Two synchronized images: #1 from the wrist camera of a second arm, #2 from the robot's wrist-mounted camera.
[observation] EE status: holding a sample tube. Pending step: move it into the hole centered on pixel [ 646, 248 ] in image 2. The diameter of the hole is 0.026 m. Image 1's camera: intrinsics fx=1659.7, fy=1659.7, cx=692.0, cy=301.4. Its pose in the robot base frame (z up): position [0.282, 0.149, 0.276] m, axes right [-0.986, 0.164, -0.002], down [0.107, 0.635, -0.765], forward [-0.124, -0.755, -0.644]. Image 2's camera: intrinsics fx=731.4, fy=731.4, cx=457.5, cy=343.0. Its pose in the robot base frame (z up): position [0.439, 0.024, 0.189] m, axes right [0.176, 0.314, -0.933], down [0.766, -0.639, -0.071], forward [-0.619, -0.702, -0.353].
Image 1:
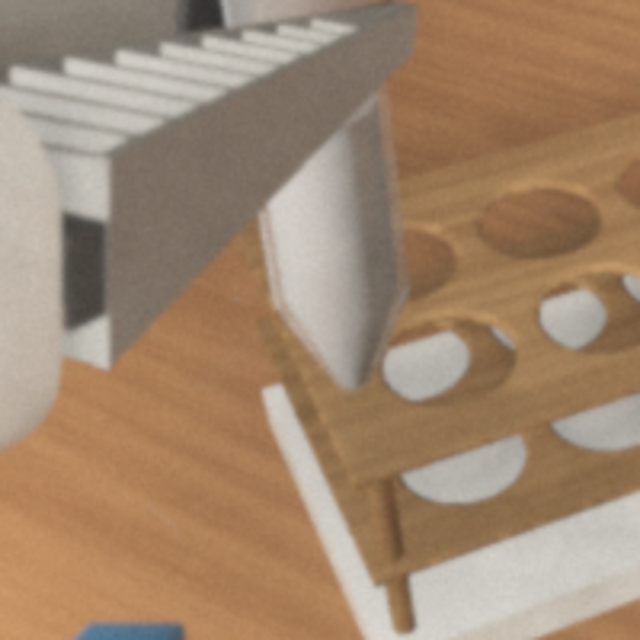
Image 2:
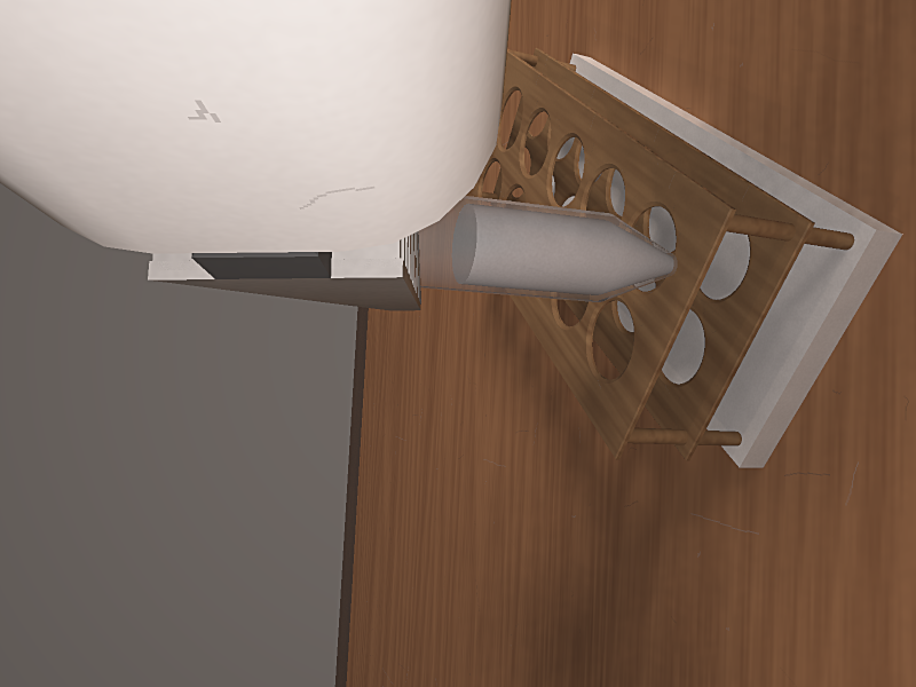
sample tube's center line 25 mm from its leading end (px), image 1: (339, 274)
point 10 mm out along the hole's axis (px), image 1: (444, 317)
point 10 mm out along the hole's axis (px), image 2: (618, 244)
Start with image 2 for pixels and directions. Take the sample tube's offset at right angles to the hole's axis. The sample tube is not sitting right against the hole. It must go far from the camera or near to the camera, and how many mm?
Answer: Far from the camera, by 19.9 mm.
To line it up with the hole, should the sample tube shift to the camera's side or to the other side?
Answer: the other side
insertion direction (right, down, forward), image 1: [0.00, 0.76, 0.64]
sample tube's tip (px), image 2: (671, 265)
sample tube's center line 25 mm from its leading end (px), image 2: (590, 256)
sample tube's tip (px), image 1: (354, 382)
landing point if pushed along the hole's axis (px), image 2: (685, 266)
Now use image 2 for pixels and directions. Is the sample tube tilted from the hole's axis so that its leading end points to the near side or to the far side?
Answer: near side
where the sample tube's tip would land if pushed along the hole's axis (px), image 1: (357, 400)
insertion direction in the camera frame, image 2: [0.93, 0.07, 0.35]
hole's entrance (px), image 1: (449, 356)
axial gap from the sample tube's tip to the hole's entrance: 4.7 mm
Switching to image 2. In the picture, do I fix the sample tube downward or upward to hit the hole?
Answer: Fix it upward in the picture.
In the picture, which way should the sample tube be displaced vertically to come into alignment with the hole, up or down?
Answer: Up
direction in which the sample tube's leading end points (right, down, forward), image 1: [-0.01, 0.80, 0.60]
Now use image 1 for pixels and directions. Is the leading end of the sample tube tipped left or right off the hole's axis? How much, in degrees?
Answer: 2 deg left
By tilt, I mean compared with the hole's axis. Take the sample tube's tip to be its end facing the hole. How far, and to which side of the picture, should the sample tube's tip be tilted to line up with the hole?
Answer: 2° to the right
